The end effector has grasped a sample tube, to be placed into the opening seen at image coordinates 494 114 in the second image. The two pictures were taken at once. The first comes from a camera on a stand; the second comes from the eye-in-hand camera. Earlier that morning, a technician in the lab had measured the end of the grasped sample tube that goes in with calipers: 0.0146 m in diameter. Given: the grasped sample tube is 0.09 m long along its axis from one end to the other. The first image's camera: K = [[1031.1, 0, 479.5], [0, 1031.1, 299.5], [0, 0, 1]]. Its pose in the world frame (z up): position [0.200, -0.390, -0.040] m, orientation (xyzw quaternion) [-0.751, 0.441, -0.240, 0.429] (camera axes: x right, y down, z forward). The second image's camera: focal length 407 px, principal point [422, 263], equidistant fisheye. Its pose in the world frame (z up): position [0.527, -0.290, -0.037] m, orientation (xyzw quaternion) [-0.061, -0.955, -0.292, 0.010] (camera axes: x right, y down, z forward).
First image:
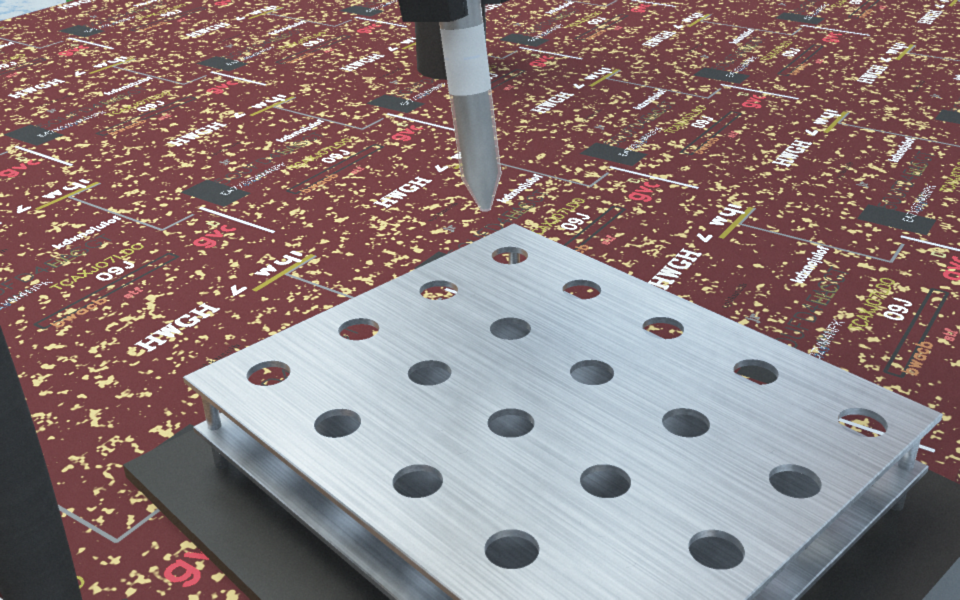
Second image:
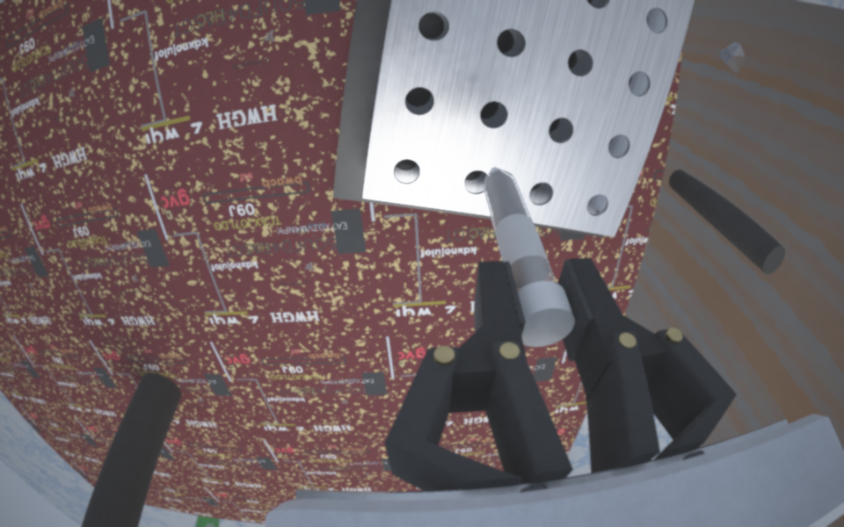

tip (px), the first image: [485, 209]
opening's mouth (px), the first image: [510, 328]
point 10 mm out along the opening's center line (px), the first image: [510, 305]
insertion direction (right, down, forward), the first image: [0.02, 0.86, 0.52]
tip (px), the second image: [494, 170]
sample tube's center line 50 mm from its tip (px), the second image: [518, 240]
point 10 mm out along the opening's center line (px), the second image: [498, 119]
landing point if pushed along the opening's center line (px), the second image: [477, 143]
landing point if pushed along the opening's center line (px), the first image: [487, 306]
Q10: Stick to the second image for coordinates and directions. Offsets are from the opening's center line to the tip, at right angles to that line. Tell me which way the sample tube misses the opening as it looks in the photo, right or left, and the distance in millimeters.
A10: Left, 7.9 millimeters
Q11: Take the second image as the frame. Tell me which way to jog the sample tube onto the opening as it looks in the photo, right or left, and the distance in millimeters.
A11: Right, 7.9 millimeters
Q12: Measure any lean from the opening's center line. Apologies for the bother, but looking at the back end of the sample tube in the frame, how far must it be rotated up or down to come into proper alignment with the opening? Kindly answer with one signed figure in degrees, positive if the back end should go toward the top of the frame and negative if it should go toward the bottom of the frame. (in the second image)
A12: +9°
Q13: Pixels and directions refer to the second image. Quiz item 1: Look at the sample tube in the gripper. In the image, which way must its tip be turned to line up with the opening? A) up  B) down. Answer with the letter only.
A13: B
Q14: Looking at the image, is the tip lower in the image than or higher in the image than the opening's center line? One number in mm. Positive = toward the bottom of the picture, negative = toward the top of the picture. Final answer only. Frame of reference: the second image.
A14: 16.1
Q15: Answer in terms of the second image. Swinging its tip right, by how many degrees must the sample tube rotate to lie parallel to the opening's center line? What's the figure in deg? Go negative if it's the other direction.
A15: -1
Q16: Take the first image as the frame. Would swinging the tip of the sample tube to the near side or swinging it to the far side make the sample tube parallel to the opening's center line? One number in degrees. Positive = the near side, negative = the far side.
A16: -6
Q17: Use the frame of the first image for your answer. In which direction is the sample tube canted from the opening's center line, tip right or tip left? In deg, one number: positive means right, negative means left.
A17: 6
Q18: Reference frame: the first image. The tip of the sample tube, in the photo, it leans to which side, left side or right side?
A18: right
